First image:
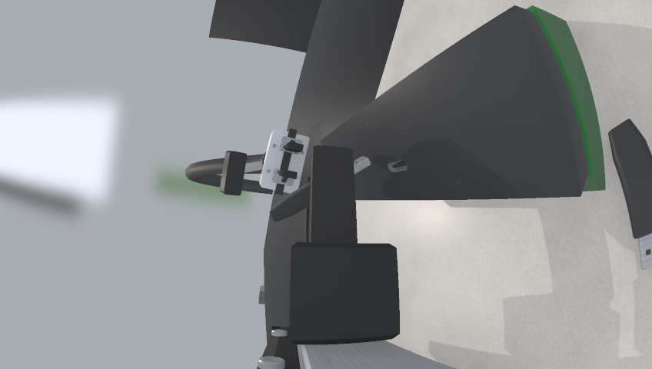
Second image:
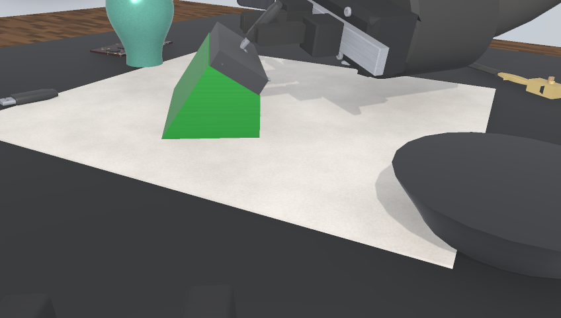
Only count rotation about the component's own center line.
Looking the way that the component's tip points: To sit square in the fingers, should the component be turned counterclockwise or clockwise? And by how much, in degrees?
Counterclockwise, 27.0°
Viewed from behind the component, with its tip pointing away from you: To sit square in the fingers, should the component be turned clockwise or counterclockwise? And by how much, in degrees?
Counterclockwise, 27.0°
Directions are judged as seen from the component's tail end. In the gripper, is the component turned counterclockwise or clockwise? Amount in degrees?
Clockwise, 27.0°
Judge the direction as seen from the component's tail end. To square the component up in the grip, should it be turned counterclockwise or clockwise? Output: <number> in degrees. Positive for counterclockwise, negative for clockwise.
27.0
